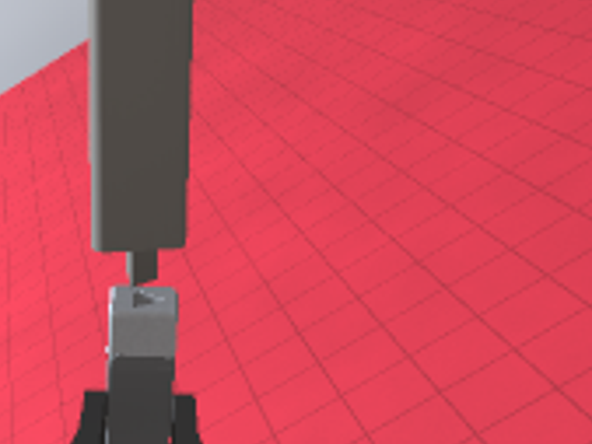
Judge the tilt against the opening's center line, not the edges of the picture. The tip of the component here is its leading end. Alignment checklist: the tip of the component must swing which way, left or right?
left
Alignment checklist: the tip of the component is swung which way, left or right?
right
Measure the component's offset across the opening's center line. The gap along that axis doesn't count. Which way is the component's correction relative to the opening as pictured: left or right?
Right
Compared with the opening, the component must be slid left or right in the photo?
Right
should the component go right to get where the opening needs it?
yes
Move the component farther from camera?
No
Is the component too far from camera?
Yes
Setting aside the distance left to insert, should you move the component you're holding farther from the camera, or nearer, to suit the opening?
Nearer
